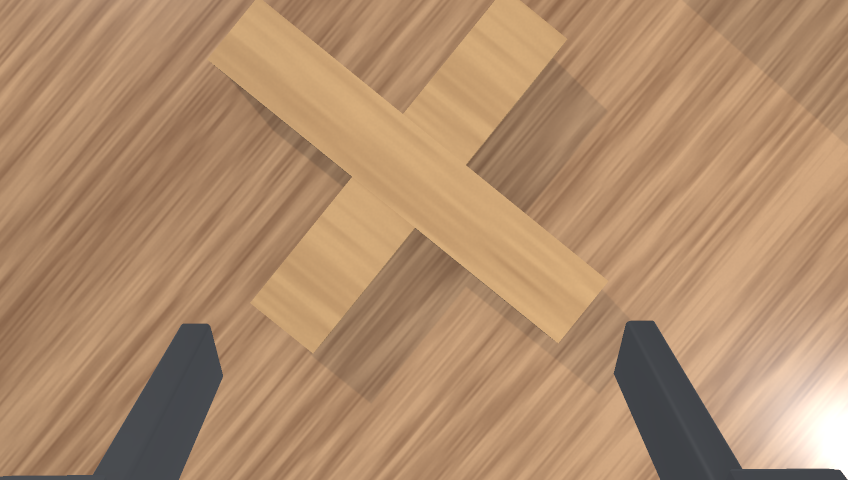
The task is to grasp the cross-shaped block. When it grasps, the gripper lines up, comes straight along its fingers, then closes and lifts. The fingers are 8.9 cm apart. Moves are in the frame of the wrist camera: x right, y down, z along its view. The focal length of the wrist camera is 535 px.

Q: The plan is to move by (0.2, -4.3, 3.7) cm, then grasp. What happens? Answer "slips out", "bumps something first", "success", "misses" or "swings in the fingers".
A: success
